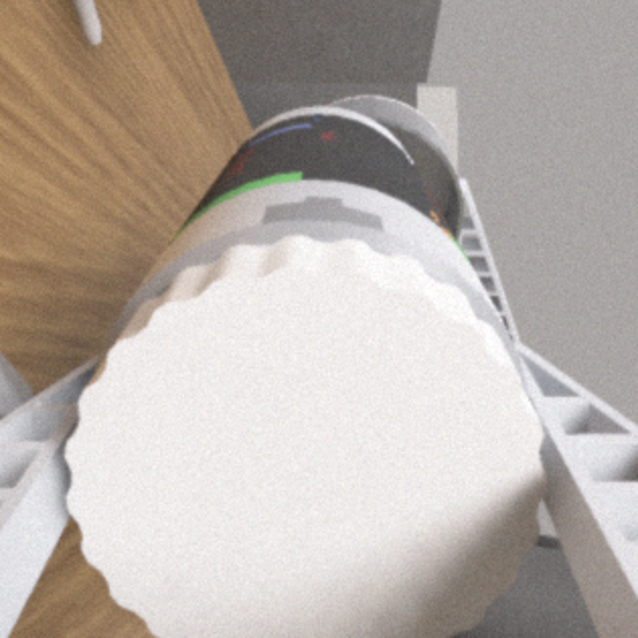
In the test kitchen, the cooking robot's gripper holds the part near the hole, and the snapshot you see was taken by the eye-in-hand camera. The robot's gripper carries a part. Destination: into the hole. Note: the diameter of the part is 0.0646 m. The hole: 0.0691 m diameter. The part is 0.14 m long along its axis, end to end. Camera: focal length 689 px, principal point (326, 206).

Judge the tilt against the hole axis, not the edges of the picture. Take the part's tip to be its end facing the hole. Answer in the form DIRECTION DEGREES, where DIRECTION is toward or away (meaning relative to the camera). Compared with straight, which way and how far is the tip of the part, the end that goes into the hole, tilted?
away 5
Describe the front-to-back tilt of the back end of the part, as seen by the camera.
Leaning toward the camera
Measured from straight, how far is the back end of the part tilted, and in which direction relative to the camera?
5°, toward the camera
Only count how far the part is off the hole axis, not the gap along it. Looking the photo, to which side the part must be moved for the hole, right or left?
Right
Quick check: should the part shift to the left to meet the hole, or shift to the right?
It should shift to the right.
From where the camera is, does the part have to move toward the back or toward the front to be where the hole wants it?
back
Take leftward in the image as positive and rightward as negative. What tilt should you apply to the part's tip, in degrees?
-4°
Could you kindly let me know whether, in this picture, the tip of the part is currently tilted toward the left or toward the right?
The tip is tilted toward the left.
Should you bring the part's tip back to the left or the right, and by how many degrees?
The right, 4°
